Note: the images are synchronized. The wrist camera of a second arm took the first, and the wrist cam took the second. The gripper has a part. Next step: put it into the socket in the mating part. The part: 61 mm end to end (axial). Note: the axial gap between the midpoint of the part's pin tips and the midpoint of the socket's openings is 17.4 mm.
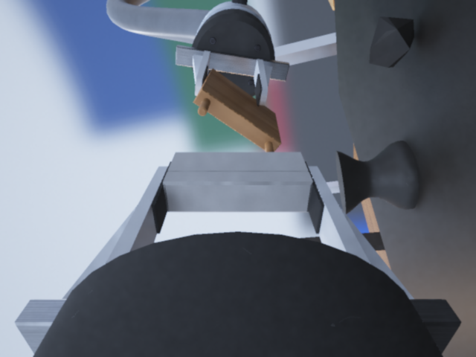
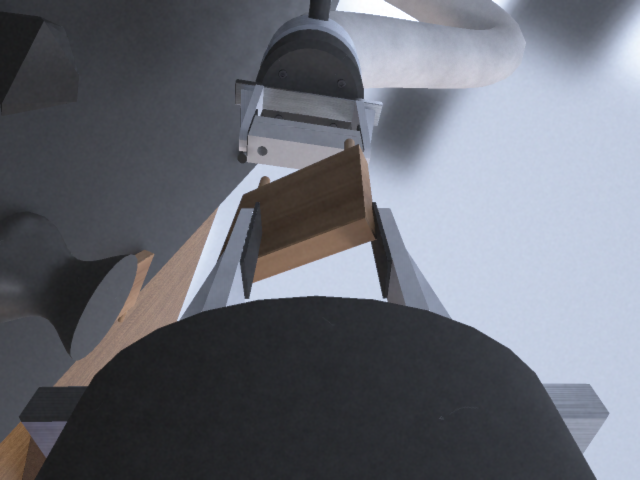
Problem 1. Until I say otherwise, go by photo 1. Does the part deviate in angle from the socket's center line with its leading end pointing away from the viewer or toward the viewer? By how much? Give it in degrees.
1° away
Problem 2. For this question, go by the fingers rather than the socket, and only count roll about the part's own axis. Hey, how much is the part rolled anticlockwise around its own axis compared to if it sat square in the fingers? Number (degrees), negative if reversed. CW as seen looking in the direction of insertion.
27
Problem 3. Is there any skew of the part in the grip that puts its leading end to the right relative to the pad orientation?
no
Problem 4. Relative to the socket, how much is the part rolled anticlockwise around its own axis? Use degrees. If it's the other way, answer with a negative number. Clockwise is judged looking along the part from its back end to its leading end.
35
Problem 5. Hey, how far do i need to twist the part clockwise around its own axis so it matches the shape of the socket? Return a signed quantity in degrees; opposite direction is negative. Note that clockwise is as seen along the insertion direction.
35
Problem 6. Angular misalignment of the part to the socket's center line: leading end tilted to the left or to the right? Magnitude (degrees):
2° left
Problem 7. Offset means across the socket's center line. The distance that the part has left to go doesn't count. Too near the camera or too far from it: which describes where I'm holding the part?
Too near the camera.
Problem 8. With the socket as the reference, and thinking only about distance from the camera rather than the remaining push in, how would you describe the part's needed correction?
Further from the camera
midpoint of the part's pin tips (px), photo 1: (237, 135)
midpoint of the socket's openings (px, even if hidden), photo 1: (237, 166)
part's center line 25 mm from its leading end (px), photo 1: (239, 116)
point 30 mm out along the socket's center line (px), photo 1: (237, 138)
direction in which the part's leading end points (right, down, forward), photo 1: [-0.04, 0.53, -0.85]
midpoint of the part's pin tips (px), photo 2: (305, 161)
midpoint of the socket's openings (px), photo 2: (304, 157)
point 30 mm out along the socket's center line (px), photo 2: (302, 191)
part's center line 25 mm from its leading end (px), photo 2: (301, 192)
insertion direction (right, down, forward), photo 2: [0.00, -0.62, 0.79]
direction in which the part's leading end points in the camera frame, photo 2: [0.04, -0.60, 0.80]
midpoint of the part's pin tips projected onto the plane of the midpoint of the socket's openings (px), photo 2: (307, 143)
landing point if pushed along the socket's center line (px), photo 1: (237, 152)
